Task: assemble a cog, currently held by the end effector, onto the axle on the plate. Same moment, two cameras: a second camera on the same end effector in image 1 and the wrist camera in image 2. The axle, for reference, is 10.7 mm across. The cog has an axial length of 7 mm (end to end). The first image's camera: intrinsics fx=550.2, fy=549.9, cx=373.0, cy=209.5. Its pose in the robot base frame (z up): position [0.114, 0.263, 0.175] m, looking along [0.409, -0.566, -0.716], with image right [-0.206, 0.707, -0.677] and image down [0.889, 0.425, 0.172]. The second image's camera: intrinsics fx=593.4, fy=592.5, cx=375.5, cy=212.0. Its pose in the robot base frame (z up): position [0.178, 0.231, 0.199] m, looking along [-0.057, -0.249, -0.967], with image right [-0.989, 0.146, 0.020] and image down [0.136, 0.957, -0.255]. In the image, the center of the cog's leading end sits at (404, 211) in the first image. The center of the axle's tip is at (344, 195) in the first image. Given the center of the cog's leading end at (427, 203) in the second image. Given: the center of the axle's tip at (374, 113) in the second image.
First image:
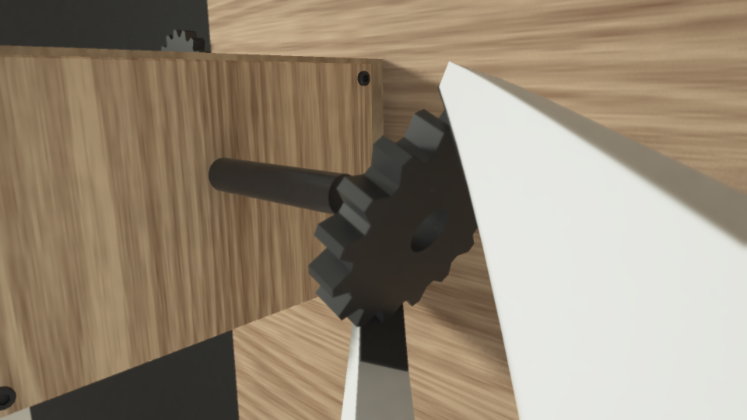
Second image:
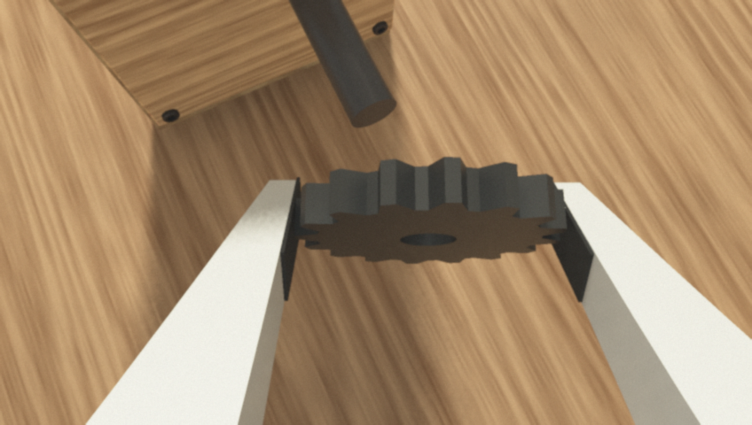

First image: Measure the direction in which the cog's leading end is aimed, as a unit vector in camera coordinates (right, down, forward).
[-0.66, -0.55, 0.51]
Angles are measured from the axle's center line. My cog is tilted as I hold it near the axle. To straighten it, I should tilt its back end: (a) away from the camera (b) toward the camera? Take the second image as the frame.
a
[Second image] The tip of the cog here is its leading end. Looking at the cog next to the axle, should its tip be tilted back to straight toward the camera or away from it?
Its tip should be tilted back toward the camera.
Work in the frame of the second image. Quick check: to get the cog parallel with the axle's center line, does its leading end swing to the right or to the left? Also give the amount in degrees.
Left, 25 degrees
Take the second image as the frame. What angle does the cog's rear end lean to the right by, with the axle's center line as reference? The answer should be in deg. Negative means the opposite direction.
-25
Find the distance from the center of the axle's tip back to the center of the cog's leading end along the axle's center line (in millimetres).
23.4 mm
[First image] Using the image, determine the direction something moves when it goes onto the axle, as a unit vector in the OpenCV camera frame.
[-0.74, -0.14, 0.66]
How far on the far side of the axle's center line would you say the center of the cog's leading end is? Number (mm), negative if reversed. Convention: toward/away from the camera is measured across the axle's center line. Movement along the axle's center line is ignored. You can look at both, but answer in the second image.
-4.6
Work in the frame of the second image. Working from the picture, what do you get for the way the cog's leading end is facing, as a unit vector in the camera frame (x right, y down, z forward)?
[0.00, -0.96, 0.27]
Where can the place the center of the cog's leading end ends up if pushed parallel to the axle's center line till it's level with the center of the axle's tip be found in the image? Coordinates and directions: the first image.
(330, 197)
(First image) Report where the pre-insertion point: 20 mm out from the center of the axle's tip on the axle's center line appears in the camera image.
(406, 205)
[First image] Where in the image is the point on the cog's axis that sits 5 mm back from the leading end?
(421, 224)
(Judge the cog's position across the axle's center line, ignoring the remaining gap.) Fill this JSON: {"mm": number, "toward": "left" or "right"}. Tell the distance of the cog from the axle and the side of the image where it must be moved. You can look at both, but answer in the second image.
{"mm": 1.1, "toward": "left"}
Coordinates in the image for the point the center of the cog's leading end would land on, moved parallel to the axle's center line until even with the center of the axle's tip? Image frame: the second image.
(375, 103)
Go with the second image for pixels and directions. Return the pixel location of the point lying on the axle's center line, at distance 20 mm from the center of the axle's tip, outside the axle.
(416, 195)
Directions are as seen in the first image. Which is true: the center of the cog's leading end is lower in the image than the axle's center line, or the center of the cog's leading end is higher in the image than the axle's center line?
Lower
